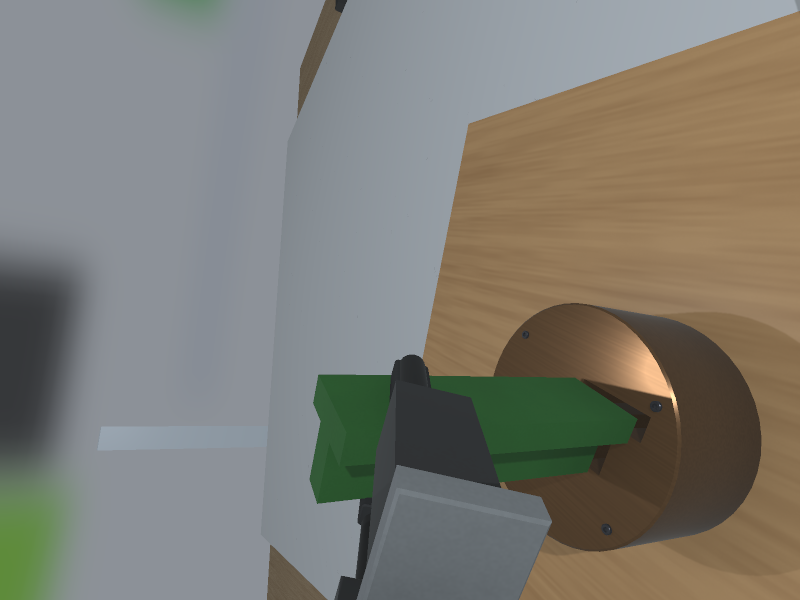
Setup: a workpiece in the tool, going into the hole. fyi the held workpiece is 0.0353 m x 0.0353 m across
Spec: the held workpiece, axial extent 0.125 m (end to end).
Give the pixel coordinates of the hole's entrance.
(601, 432)

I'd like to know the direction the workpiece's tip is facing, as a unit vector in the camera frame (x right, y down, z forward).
[0.90, 0.08, 0.44]

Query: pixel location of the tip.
(590, 431)

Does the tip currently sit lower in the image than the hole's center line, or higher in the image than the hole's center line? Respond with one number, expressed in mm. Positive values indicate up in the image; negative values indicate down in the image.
0.7

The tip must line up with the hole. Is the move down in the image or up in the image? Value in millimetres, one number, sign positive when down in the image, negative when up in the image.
0.7

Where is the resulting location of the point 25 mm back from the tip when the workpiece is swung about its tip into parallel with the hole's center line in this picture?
(549, 431)

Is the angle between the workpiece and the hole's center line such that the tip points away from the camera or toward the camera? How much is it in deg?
1 deg toward

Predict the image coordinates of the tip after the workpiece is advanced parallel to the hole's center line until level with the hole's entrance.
(593, 431)

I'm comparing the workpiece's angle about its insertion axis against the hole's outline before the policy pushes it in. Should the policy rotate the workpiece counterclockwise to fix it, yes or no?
Yes.

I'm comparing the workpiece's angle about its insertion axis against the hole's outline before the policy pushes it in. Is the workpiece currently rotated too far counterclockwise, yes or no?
No.

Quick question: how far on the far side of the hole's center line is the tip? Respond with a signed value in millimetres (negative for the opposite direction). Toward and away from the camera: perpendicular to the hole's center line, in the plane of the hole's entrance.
4.3

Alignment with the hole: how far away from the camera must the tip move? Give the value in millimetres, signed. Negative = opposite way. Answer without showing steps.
-4.3

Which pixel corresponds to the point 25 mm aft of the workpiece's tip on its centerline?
(549, 433)

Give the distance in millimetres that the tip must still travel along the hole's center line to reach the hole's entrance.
1.8 mm
